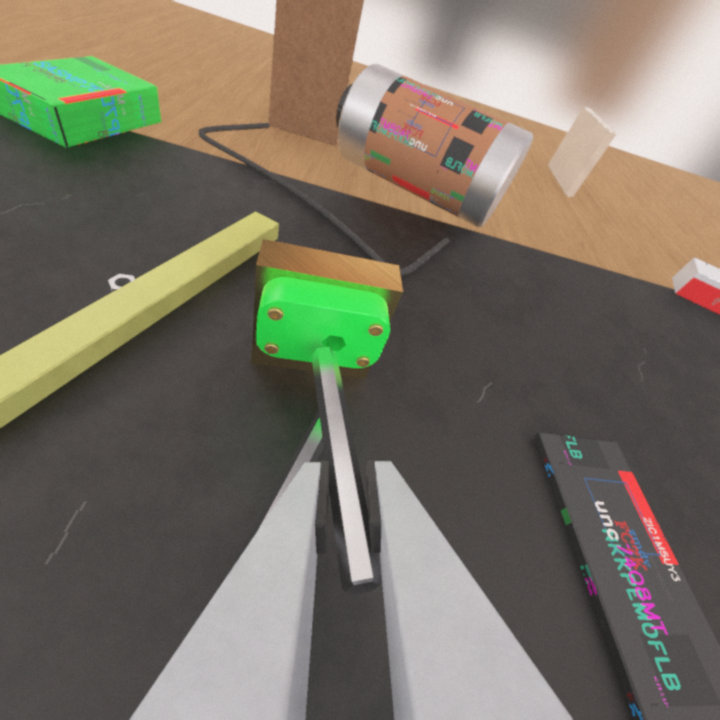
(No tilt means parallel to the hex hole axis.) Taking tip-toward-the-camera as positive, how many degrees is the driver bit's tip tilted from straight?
-8 degrees
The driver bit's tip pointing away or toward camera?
away
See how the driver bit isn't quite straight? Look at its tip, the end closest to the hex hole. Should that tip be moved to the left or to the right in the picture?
Right
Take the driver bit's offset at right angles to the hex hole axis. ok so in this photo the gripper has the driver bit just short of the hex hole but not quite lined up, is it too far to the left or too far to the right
too far to the left
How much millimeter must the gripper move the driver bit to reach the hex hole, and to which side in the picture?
3.4 mm to the right
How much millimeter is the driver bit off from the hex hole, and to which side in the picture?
3.4 mm to the left
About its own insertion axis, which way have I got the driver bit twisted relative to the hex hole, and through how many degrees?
Counterclockwise, through 13 degrees.
